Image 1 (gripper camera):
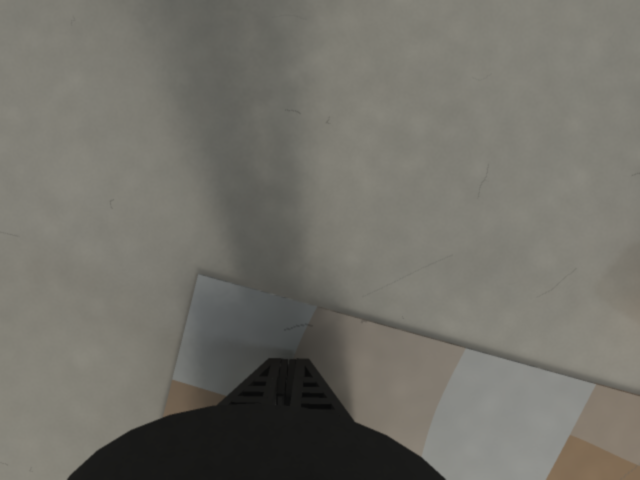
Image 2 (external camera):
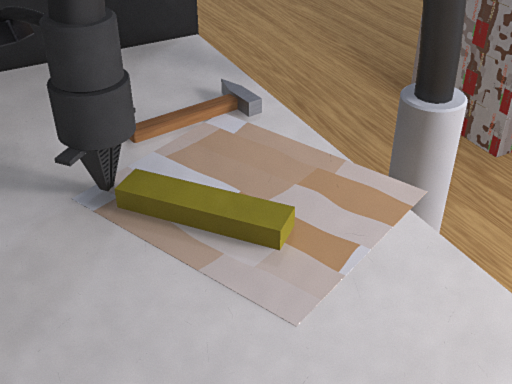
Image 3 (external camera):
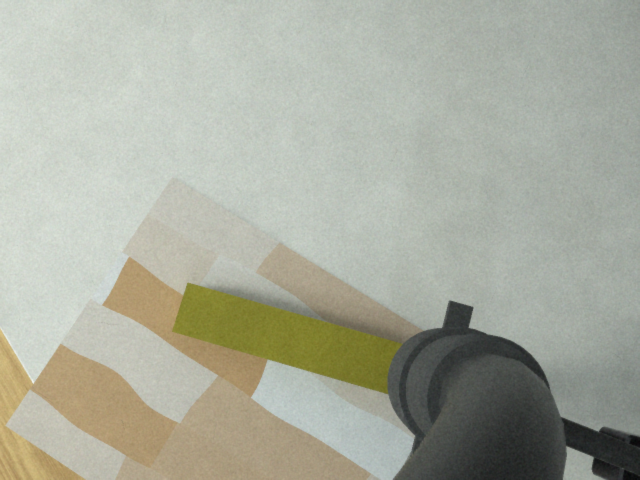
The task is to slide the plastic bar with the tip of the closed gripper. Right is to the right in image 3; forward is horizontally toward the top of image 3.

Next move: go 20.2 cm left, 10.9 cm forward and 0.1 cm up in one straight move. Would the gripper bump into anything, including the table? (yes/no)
yes
